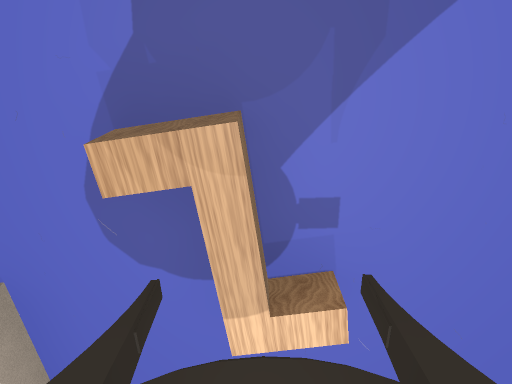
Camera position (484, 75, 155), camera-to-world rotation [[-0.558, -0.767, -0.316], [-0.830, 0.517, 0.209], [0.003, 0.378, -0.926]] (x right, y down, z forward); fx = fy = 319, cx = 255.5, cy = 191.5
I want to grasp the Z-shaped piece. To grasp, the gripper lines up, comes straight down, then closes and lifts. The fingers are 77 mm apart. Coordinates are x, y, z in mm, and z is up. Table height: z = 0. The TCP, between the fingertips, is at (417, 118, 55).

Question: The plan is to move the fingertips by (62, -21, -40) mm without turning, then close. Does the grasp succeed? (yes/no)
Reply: no

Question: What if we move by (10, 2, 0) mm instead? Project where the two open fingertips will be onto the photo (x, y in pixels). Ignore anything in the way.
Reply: (138, 272) and (342, 267)

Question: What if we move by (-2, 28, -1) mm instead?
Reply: (112, 321) and (300, 316)

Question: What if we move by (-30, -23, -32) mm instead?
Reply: (255, 265) and (411, 261)

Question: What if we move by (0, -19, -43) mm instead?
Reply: (214, 213) and (369, 209)

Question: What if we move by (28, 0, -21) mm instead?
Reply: (131, 210) and (315, 205)

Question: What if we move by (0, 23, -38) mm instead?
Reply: (146, 259) and (297, 255)

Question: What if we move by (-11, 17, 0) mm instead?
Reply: (146, 325) and (335, 320)
